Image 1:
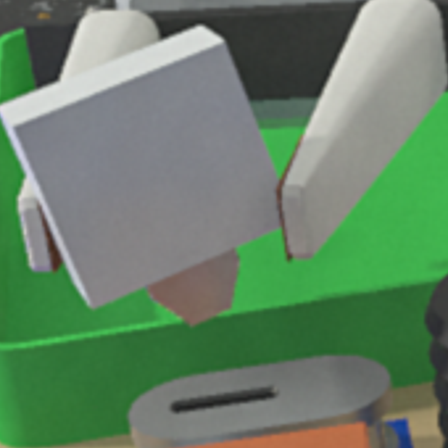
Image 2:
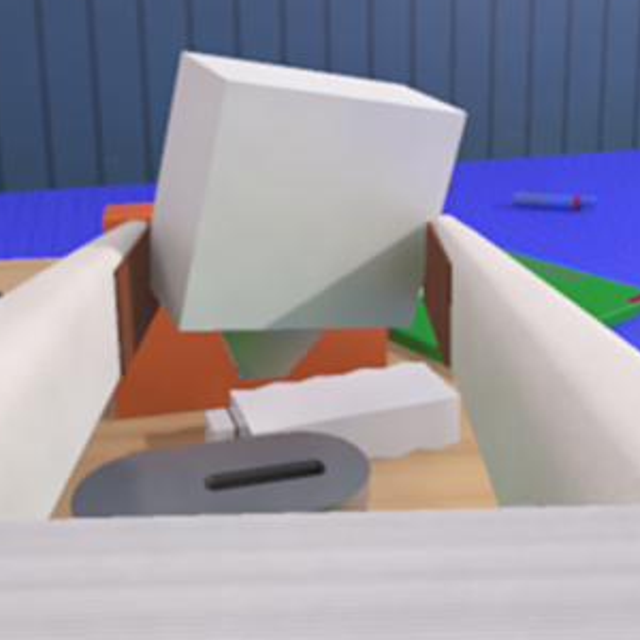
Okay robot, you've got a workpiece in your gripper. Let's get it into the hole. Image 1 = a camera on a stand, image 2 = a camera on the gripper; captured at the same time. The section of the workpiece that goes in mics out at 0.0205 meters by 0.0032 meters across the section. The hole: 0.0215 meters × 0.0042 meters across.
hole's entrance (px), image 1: (224, 399)
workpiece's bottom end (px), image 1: (211, 316)
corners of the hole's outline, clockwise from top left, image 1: (174, 402), (273, 387), (274, 396), (175, 411)
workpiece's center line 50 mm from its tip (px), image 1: (122, 104)
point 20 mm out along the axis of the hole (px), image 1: (210, 318)
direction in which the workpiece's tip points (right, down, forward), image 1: [0.28, 0.88, 0.38]
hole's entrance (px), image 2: (265, 474)
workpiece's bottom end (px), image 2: (261, 376)
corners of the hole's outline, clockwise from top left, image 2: (208, 477), (317, 461), (322, 472), (210, 489)
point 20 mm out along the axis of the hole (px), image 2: (262, 378)
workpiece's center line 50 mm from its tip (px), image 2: (318, 120)
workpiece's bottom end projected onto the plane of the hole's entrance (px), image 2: (264, 475)
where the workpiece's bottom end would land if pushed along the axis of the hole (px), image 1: (225, 399)
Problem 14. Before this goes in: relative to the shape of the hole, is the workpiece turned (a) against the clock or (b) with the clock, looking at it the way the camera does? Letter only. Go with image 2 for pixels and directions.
a
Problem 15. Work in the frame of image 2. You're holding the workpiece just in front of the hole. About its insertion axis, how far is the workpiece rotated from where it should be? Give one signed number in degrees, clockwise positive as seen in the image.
-14°
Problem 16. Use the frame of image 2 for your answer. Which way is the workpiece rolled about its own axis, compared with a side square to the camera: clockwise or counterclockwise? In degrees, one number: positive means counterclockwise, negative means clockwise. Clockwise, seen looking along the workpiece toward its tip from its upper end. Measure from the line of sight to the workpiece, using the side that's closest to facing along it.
29
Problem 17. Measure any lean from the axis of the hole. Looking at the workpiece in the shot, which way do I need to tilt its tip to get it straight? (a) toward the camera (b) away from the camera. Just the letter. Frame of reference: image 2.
a
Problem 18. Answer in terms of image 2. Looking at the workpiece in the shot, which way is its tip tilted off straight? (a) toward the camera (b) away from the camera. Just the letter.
b
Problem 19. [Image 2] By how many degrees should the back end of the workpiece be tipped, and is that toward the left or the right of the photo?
13°, toward the left.
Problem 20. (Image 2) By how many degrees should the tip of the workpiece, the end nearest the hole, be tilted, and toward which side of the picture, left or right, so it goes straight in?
13° to the right
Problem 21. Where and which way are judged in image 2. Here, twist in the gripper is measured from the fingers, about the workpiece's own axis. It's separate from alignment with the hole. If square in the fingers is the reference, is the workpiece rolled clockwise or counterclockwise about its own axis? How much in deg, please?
counterclockwise, 27 degrees
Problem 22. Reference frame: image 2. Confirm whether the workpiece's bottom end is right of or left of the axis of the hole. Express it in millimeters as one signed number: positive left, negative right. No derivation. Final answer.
0.1
